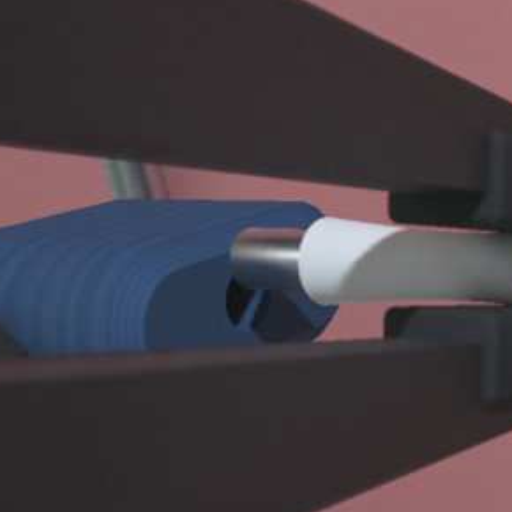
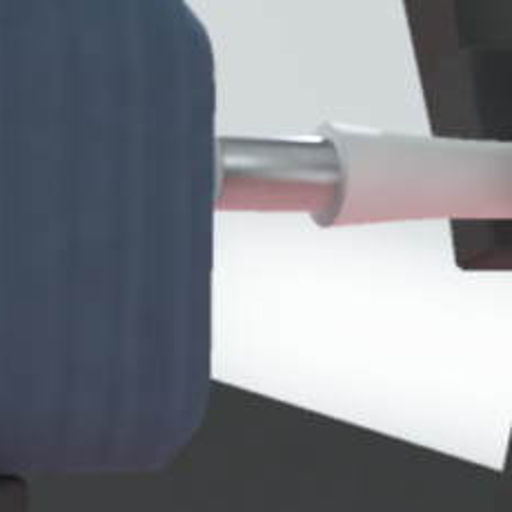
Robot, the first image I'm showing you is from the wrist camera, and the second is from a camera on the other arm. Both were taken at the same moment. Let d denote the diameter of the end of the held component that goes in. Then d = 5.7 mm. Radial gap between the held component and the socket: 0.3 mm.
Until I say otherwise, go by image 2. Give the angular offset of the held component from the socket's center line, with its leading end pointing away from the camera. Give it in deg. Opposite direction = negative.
0
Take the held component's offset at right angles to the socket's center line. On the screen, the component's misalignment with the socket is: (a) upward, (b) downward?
(a) upward
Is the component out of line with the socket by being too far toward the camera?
No
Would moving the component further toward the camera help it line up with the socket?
Yes
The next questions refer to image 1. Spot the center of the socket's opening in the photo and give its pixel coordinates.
(248, 298)
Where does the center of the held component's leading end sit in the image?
(249, 258)
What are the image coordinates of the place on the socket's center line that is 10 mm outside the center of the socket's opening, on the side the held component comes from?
(331, 303)
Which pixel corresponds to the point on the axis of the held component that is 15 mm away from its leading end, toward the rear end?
(382, 263)
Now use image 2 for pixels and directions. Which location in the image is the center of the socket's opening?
(186, 209)
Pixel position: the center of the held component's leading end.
(210, 172)
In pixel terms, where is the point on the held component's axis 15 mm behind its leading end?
(397, 177)
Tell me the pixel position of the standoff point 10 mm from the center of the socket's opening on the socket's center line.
(319, 212)
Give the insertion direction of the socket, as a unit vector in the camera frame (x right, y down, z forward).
[-0.97, -0.02, -0.23]
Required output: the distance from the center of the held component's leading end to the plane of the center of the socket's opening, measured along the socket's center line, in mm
3.5
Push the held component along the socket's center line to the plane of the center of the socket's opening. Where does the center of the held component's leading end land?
(165, 171)
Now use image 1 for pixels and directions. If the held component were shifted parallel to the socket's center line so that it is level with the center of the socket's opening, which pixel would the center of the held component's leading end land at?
(221, 257)
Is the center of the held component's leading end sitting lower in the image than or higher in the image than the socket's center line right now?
Higher
